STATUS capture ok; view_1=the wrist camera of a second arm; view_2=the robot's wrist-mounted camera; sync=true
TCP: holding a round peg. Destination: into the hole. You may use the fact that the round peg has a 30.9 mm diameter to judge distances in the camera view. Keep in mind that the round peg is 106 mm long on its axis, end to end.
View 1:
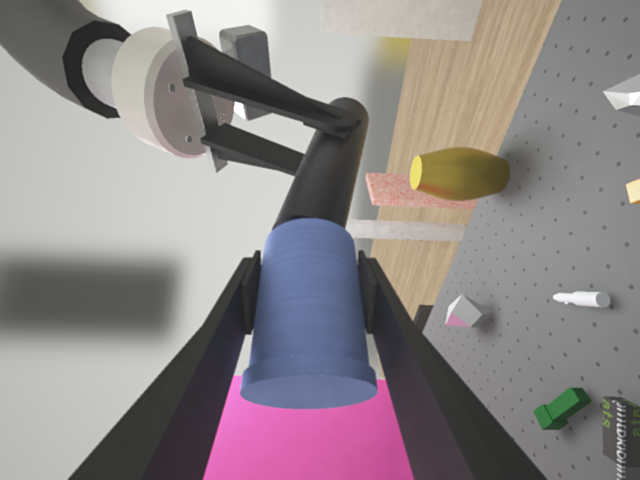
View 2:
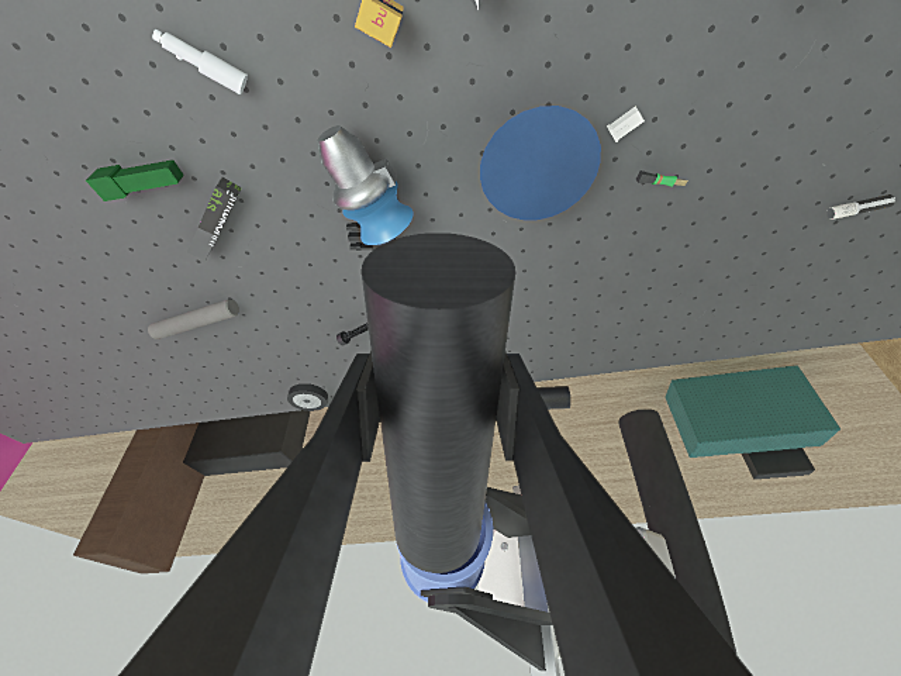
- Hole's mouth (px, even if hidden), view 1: (309, 249)
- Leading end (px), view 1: (306, 241)
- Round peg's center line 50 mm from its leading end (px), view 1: (328, 172)
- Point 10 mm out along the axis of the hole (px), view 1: (309, 230)
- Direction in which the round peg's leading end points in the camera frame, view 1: [-0.21, 0.74, -0.64]
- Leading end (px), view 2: (437, 527)
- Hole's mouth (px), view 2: (444, 527)
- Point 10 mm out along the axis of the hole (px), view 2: (444, 520)
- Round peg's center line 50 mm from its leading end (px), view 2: (438, 440)
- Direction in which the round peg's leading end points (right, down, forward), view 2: [-0.02, 0.78, 0.63]
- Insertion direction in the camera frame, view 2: [-0.02, 0.61, 0.79]
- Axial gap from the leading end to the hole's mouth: 6.1 mm
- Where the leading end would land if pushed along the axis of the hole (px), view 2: (437, 531)
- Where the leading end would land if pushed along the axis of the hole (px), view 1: (305, 252)
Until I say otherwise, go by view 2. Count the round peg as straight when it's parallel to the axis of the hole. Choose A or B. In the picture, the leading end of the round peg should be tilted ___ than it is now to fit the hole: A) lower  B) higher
B
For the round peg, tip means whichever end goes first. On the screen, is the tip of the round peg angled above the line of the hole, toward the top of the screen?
No
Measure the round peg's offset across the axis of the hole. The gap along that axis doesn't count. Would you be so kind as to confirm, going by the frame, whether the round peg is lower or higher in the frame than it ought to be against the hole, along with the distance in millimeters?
Lower, 1.7 mm
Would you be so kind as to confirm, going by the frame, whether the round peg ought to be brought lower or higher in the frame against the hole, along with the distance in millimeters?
Higher, 1.7 mm
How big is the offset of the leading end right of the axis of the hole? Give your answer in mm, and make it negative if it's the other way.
-2.4
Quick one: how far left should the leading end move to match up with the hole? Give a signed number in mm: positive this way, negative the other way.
-2.4
